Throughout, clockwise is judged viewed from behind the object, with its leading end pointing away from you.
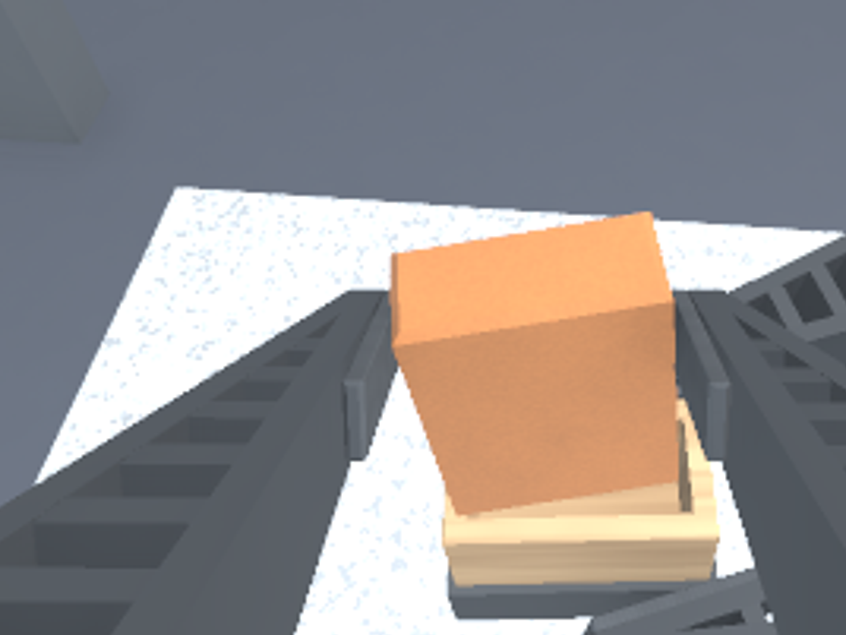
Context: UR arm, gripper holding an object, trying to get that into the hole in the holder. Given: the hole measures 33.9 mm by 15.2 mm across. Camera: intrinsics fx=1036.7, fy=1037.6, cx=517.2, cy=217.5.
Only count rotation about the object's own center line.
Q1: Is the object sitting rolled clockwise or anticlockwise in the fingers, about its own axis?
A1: Anticlockwise
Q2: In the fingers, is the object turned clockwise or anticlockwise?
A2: Anticlockwise
